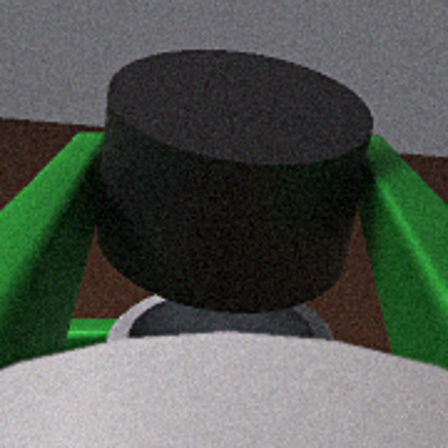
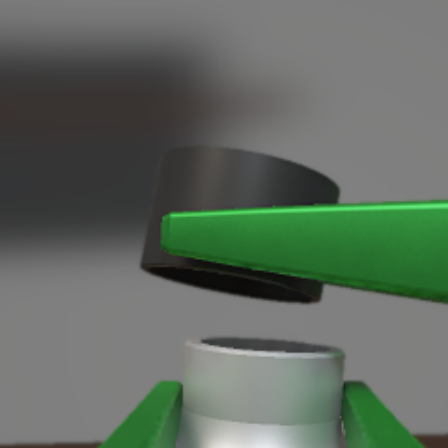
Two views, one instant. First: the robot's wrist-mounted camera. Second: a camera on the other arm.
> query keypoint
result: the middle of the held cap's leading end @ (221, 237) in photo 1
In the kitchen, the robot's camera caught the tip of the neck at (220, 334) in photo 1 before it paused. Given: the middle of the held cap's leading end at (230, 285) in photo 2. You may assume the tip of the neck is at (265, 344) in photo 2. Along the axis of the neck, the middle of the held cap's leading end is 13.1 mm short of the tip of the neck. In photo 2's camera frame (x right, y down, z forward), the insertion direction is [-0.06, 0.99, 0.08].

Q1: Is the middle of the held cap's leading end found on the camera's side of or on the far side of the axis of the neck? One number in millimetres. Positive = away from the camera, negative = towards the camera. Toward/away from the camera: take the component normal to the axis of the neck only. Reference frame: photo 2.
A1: -0.5

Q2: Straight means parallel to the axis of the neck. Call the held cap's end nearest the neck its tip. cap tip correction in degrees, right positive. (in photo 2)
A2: 6.8

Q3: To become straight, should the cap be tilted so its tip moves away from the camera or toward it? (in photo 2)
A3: It should be tilted so its tip moves away from the camera.

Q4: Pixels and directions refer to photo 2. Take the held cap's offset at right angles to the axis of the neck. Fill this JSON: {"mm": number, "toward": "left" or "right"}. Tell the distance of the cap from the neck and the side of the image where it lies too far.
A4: {"mm": 8.8, "toward": "left"}

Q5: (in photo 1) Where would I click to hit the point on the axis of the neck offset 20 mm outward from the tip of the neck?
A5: (221, 220)

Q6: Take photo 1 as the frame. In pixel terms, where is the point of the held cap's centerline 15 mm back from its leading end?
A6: (232, 158)

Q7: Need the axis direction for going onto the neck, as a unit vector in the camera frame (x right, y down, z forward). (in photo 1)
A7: [0.00, 0.96, 0.27]

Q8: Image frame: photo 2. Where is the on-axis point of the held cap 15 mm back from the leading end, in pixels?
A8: (242, 221)

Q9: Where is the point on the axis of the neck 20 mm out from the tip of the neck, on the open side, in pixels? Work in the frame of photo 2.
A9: (270, 257)

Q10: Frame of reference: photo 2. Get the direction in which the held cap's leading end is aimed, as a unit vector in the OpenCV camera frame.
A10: [-0.18, 0.98, -0.05]

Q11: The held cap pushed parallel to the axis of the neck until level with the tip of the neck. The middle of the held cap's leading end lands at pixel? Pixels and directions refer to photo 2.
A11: (227, 342)

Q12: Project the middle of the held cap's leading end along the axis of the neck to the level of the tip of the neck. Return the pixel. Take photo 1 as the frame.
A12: (221, 308)

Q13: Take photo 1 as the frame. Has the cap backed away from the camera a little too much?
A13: Yes

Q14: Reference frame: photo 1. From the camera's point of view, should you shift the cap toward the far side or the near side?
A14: The near side
